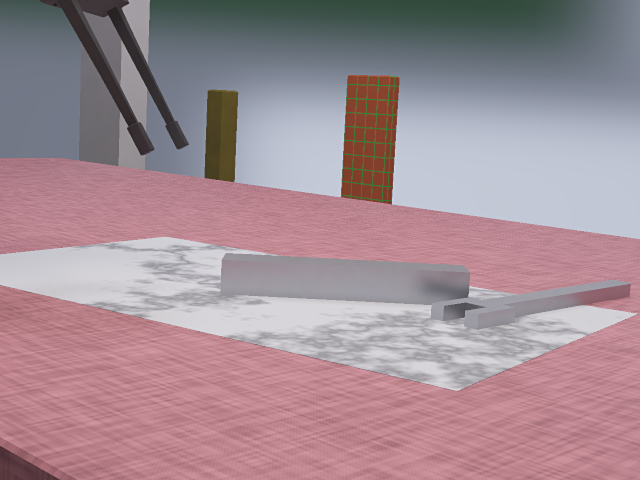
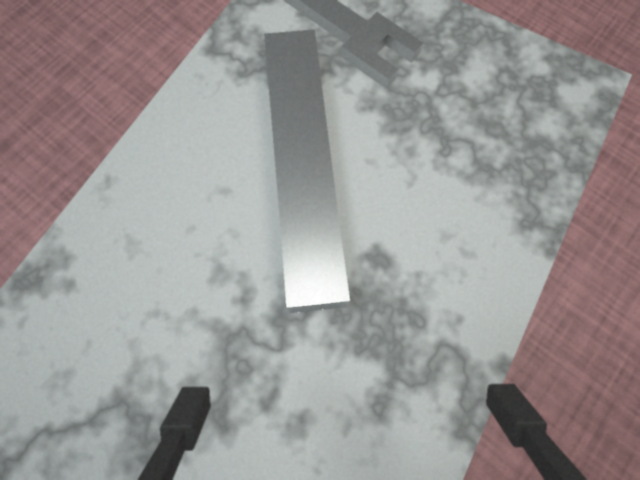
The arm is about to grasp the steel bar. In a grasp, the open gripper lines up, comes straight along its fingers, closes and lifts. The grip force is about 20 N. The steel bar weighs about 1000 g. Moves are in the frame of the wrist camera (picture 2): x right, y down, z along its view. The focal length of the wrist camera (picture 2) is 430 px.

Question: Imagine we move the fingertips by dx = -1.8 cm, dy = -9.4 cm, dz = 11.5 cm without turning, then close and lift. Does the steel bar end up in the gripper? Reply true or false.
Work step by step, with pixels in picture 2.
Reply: Open fingertips: (230, 165) and (380, 164)
Their height above the table: 1.5 cm
Way in: clear.
The fingers overlap it by 1.2 cm from their tips.
Width at the pads: 3.2 cm
Once gripped, the pads press on it about 5° from head-on.
Weight: about 1000 g
Center of mass: (303, 163)
The pads can hold that.
Answer: true

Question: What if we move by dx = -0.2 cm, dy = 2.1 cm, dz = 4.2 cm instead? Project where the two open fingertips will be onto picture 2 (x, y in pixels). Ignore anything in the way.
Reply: (231, 411) and (442, 409)

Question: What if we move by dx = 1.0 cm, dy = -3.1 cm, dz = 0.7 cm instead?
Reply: (245, 297) and (507, 295)
